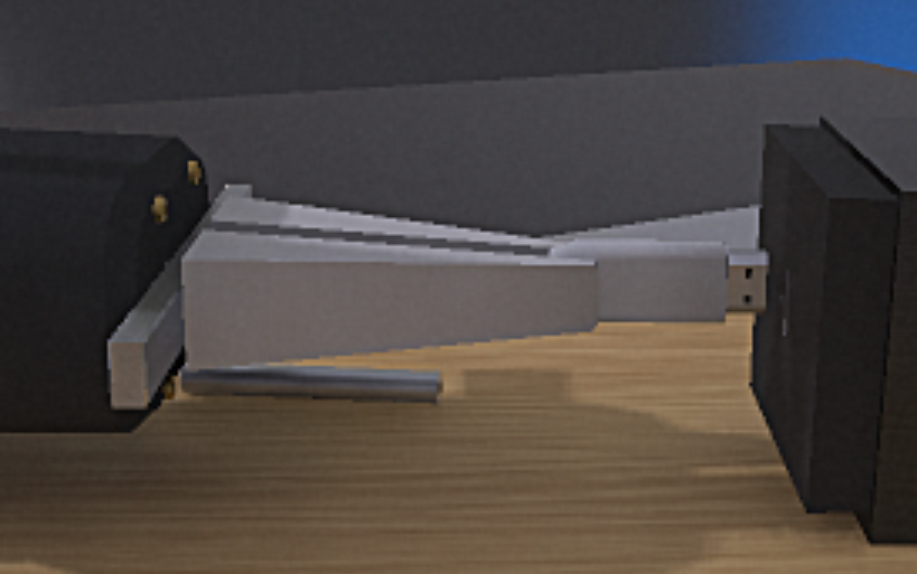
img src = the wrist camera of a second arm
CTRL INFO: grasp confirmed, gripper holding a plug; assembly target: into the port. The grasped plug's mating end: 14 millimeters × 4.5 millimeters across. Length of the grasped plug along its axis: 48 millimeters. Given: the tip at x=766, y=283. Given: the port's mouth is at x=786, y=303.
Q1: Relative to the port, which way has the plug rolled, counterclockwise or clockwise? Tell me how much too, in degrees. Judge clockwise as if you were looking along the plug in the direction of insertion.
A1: 0°

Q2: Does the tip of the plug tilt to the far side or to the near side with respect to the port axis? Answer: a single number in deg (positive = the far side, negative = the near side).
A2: -5

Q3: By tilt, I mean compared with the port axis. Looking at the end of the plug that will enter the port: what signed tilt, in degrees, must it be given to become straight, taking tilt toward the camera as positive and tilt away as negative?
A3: -5°

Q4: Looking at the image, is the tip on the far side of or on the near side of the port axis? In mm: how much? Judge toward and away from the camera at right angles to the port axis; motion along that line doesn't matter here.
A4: Hard to tell from this view: somewhere between 3.0 mm to the far side and 19.0 mm to the far side. I'd look again from closer, or from another side.

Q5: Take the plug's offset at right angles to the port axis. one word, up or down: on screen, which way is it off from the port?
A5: up

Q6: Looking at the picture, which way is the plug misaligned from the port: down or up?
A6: Up
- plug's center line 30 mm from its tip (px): x=631, y=281
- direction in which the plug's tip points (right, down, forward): [0.99, 0.01, 0.10]
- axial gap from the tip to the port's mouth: 3.2 mm
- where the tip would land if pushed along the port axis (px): x=780, y=283
